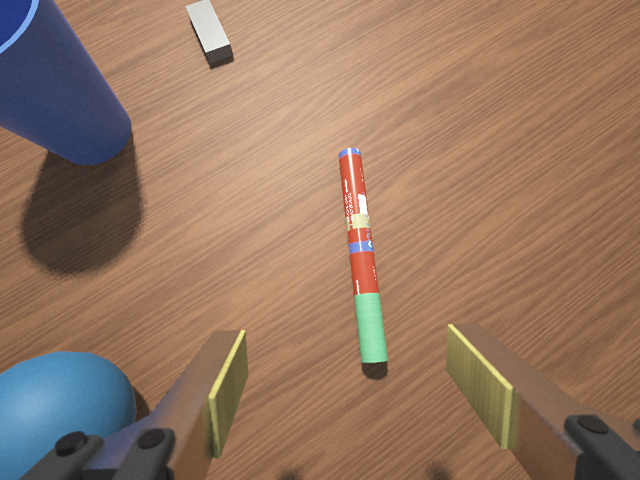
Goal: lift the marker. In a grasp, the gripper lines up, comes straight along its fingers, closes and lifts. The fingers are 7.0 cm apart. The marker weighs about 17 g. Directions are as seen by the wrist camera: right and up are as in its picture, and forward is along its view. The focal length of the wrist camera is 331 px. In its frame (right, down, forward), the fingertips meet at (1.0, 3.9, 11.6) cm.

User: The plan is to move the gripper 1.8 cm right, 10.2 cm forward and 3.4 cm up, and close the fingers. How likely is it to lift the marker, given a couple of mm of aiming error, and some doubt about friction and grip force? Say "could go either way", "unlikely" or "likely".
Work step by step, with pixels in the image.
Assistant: Open fingertips: (308, 248) and (414, 245)
Their height above the table: 0.9 cm
Way in: clear.
The fingers overlap it by 1.1 cm from their tips.
Width at the pads: 1.6 cm
Once gripped, the pads press on it about 5° from head-on.
Weight: about 17 g
Center of mass: (361, 249)
The pads can hold that.
Answer: likely
